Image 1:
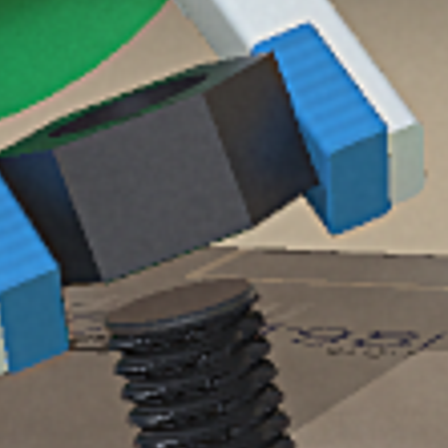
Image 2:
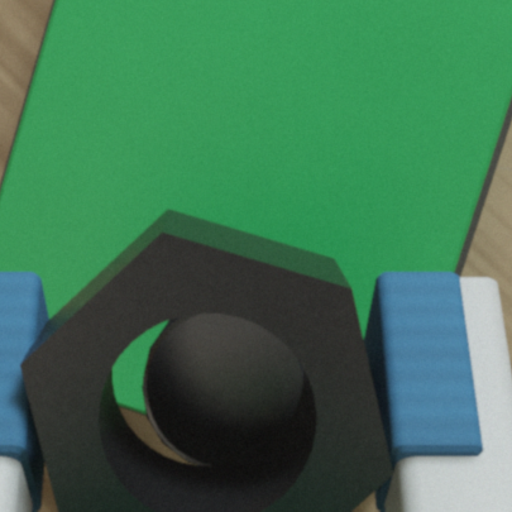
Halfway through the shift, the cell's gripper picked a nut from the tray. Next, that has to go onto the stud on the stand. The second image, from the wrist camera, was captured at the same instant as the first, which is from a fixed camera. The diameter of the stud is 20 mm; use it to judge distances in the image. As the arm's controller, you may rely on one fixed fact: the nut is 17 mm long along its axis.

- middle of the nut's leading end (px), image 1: (178, 237)
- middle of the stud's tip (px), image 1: (178, 300)
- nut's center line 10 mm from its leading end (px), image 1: (149, 159)
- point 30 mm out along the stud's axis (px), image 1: (117, 62)
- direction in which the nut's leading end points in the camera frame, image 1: [0.35, 0.92, 0.15]
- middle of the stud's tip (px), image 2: (224, 389)
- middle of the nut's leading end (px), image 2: (207, 373)
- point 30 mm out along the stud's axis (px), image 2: (194, 458)
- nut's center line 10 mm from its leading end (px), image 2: (207, 399)
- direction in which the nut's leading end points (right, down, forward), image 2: [0.00, -0.13, 0.99]
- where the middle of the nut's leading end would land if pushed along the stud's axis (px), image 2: (215, 359)
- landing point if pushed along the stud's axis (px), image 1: (195, 301)
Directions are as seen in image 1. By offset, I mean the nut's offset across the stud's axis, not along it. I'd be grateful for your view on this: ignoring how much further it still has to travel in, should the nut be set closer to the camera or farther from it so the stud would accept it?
farther
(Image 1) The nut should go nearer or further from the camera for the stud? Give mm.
Further, 3.0 mm.
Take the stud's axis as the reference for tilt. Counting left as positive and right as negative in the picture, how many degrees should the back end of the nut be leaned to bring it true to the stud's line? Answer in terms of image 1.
-7°
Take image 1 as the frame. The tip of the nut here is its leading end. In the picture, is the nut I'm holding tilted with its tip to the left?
No
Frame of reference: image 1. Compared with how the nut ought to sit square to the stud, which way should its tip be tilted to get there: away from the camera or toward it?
Away from the camera
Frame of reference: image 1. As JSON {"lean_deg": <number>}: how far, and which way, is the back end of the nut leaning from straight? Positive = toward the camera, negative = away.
{"lean_deg": -2}
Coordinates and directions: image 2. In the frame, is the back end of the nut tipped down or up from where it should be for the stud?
down
